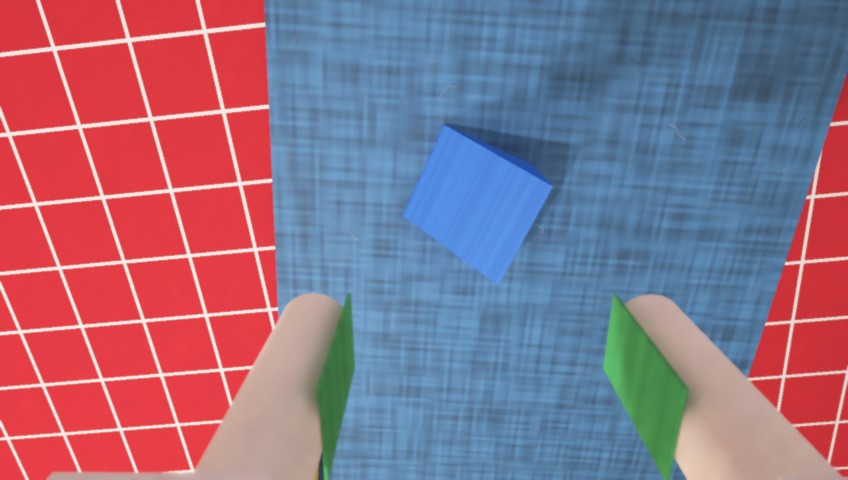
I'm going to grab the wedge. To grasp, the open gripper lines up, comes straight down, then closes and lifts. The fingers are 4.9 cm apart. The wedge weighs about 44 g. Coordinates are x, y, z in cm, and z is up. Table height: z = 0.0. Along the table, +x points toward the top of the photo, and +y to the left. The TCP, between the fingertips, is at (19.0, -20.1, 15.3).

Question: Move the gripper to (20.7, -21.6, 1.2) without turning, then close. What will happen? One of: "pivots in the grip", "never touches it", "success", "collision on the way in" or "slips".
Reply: slips

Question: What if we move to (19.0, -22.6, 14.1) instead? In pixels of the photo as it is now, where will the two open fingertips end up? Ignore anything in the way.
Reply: (476, 302) and (705, 303)

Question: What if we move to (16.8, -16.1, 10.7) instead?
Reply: (241, 313) and (408, 313)

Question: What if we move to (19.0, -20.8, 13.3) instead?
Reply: (395, 286) and (610, 287)

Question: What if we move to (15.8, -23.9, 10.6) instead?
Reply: (506, 344) and (670, 344)

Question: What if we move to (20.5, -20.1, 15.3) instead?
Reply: (349, 255) and (617, 256)

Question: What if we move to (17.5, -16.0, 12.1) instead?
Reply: (217, 315) and (403, 315)
